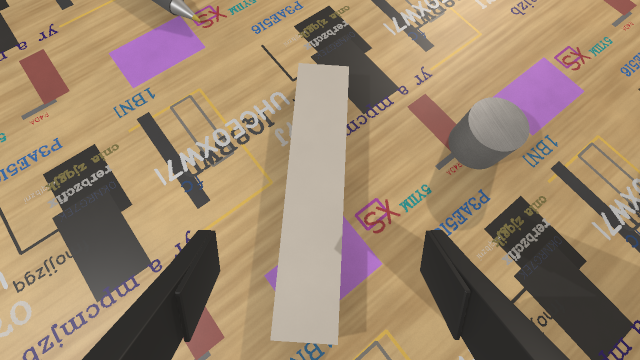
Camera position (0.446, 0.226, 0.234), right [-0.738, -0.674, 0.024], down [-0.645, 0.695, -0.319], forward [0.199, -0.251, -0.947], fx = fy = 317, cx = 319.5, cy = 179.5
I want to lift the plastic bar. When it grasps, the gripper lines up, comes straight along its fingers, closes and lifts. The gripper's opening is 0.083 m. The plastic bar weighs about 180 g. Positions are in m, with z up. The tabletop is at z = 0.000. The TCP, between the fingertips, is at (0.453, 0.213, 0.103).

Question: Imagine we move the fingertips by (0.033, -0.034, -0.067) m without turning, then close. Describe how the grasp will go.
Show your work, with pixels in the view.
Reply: Open fingertips: (253, 187) and (379, 188)
Their height above the table: 0.035 m
Way in: clear.
Between the pads: nothing. They close 0.005 m short of it.
Answer: The fingers miss it, and close on air.

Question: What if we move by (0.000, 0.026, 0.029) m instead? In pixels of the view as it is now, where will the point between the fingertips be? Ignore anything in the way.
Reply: (265, 305)

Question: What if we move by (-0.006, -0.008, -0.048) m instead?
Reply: (336, 256)

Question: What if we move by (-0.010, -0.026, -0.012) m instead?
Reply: (374, 226)
